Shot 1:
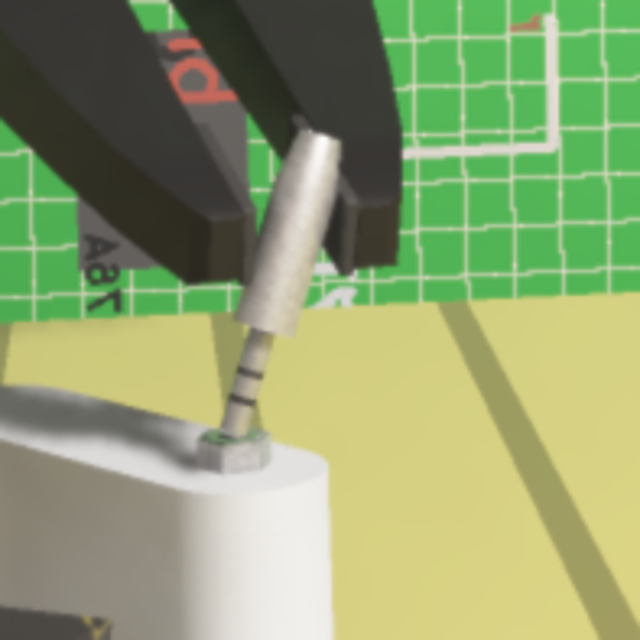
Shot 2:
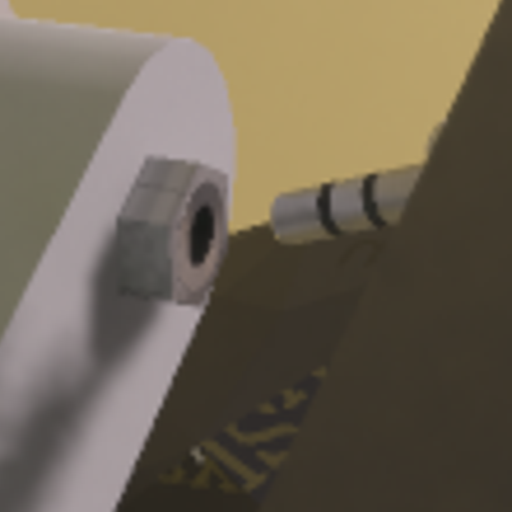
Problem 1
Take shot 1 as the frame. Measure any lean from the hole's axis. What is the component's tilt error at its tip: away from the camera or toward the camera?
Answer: The tip is off by 8° toward the camera.

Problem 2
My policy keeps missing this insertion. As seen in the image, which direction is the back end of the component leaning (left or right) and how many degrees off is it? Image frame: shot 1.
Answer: Right, 19 degrees

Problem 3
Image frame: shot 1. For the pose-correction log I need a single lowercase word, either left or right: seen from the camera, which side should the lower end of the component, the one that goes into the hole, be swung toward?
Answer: right

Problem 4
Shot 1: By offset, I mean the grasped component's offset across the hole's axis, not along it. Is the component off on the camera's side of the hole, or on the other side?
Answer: the camera's side
